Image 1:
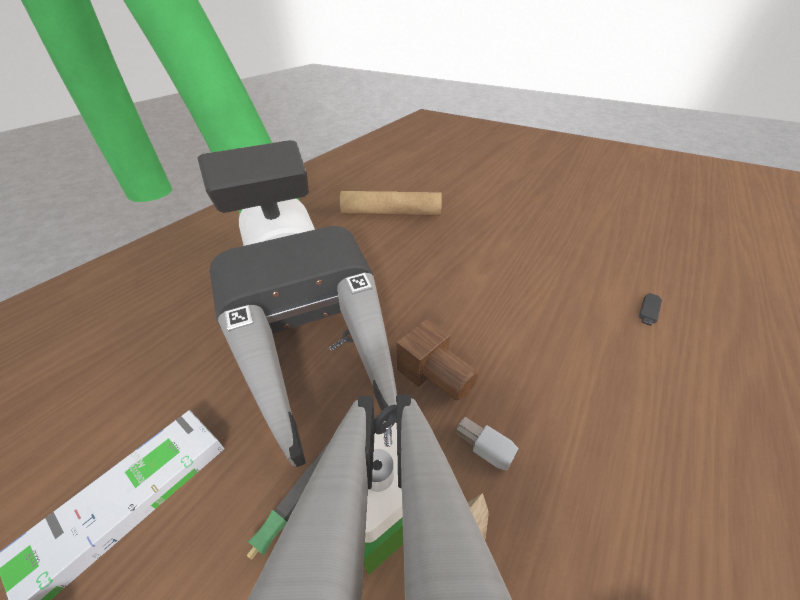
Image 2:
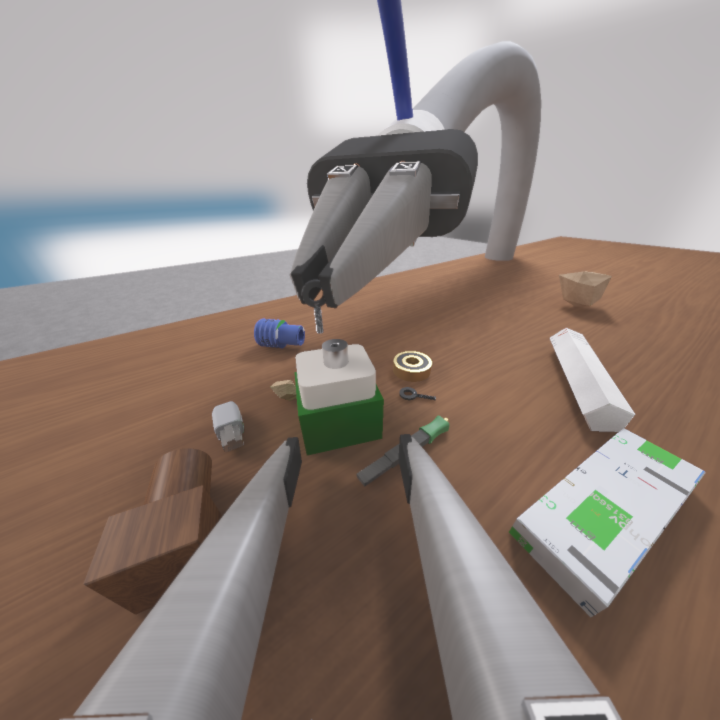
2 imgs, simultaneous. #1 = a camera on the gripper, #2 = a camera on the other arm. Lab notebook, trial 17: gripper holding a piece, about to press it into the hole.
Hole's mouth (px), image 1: [377, 464]
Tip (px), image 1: [388, 443]
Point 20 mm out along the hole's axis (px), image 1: [374, 445]
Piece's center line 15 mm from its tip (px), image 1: [387, 427]
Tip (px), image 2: [320, 332]
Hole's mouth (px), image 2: [334, 345]
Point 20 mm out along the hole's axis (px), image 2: [332, 313]
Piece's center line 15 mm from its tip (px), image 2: [317, 307]
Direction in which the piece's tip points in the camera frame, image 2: [0.02, 0.83, 0.56]
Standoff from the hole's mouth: 10.4 mm
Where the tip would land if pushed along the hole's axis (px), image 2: [322, 348]
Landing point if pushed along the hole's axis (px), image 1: [388, 452]
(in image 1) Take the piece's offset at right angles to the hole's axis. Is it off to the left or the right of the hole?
right
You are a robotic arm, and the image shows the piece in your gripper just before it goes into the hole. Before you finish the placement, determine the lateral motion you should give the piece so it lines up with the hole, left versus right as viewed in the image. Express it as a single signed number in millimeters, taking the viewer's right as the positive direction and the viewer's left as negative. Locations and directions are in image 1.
-6.1 mm
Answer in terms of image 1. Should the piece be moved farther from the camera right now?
No
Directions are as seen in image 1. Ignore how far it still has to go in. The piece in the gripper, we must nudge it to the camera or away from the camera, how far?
To the camera, 5.0 mm.
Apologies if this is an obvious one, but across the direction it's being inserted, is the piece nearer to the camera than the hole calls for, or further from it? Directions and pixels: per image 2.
nearer
